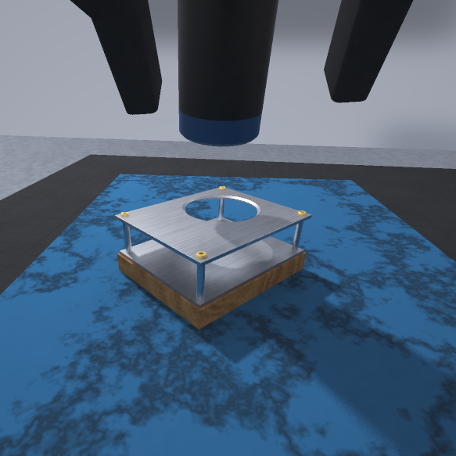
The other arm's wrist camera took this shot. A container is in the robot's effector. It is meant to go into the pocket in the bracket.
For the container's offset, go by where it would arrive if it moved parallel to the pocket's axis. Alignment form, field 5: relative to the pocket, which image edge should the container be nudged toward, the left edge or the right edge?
Right edge
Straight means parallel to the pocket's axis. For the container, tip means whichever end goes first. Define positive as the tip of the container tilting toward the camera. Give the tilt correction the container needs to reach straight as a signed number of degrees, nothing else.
10
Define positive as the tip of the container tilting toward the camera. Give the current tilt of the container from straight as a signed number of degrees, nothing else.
-10
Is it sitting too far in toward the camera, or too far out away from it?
Too far in toward the camera
